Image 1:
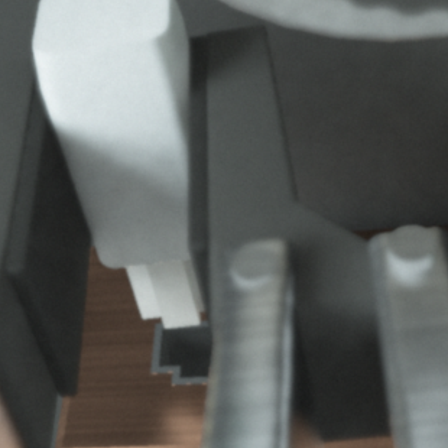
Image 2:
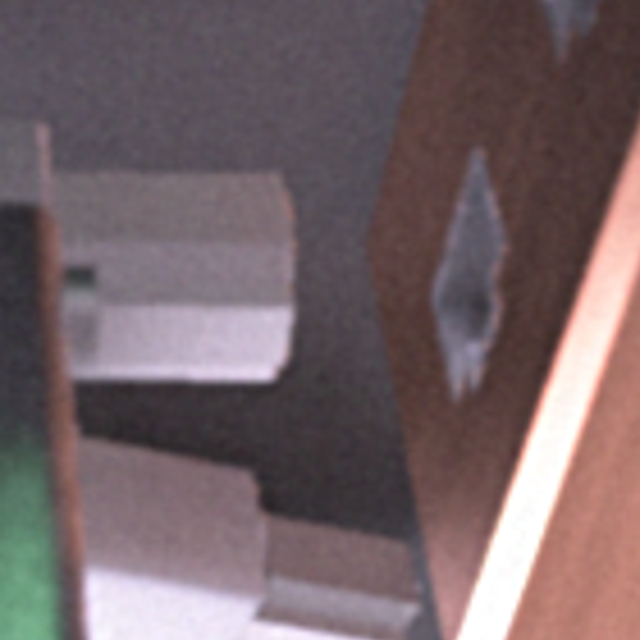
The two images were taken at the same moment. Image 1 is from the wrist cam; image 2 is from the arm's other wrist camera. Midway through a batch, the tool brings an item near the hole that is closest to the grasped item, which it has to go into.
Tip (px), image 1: (183, 297)
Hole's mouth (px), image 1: (199, 345)
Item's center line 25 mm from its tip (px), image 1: (148, 175)
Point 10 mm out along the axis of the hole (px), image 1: (190, 303)
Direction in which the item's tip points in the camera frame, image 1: [0.17, 0.76, 0.62]
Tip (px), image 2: (280, 277)
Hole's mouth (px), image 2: (467, 272)
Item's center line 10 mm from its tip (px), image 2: (123, 275)
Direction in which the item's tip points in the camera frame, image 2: [1.00, 0.01, 0.02]
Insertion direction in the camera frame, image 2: [1.00, 0.04, 0.04]
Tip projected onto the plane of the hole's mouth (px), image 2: (465, 284)
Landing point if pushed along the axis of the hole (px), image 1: (194, 348)
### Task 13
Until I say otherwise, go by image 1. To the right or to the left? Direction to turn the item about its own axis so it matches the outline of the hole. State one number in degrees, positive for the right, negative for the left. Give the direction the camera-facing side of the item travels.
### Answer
-3
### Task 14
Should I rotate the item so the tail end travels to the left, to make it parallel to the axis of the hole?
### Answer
No
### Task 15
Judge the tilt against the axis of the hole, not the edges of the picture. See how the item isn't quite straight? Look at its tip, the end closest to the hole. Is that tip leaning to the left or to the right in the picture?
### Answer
Right
